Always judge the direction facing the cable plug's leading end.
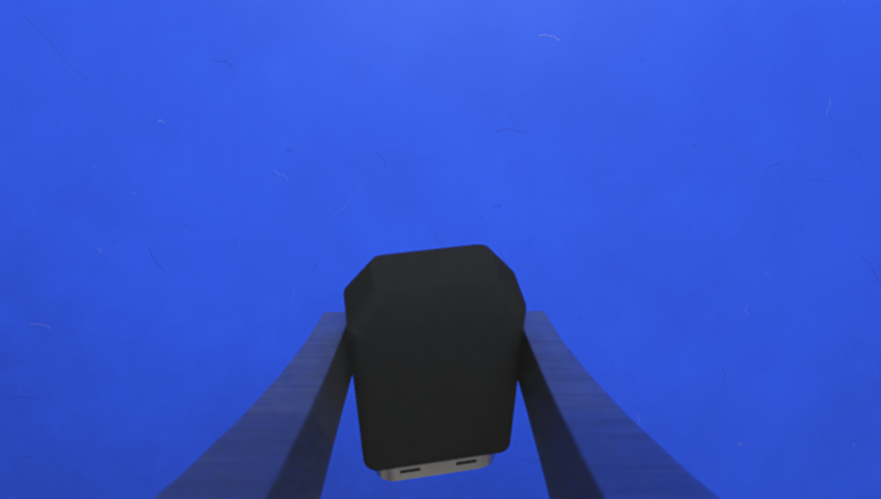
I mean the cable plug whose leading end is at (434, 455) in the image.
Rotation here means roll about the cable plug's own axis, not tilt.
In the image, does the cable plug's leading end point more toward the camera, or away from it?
away

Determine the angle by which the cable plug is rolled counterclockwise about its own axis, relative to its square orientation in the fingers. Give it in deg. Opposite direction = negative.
-9

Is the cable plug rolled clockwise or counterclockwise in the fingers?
clockwise
